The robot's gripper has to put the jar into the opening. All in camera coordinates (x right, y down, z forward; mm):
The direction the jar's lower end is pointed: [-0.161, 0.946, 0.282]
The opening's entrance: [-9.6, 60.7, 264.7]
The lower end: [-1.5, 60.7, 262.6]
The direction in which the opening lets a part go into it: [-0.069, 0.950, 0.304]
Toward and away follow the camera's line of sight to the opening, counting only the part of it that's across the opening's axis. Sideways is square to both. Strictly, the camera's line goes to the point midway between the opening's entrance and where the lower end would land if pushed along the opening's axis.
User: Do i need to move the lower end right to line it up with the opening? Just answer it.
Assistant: no
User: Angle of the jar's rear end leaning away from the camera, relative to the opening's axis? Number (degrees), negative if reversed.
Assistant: 1
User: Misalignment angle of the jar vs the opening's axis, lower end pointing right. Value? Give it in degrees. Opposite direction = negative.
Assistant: -5
